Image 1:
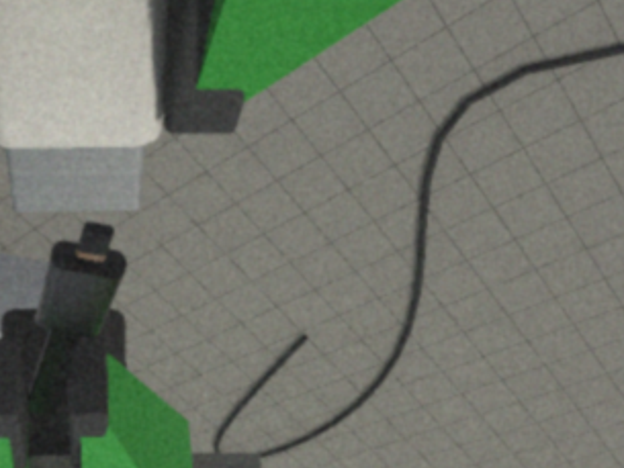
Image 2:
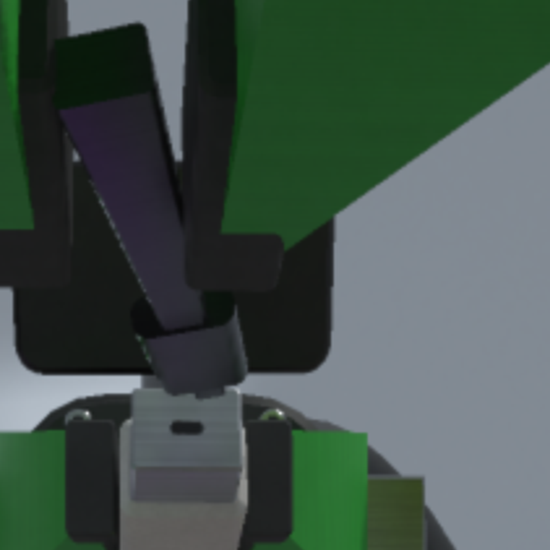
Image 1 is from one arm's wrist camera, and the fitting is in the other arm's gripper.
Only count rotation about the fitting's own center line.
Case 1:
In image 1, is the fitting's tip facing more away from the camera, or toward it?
toward

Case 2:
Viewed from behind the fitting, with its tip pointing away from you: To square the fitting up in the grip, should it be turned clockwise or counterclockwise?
clockwise

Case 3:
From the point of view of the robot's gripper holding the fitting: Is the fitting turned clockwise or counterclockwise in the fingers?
counterclockwise
